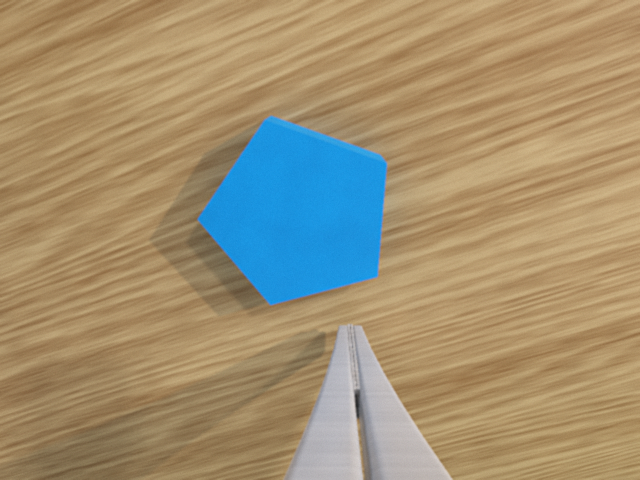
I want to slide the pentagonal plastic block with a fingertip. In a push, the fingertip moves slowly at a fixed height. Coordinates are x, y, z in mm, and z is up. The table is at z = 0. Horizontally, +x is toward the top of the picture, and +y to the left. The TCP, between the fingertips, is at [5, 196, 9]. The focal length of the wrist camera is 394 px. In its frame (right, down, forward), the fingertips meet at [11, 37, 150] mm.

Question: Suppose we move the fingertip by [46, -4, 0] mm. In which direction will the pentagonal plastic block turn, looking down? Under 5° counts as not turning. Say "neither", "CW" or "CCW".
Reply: CCW
